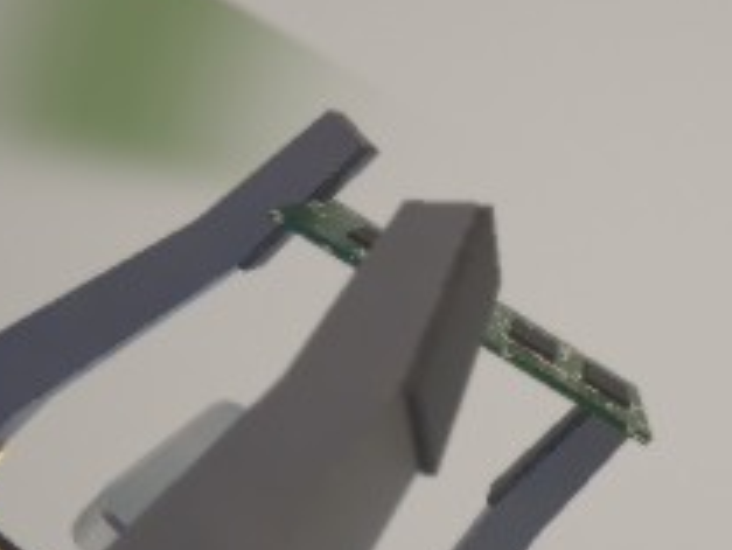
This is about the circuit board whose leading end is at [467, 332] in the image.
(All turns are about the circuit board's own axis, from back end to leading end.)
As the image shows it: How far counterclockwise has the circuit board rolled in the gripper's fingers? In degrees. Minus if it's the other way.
14

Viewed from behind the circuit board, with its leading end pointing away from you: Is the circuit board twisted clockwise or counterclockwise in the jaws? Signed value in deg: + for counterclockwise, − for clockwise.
-14
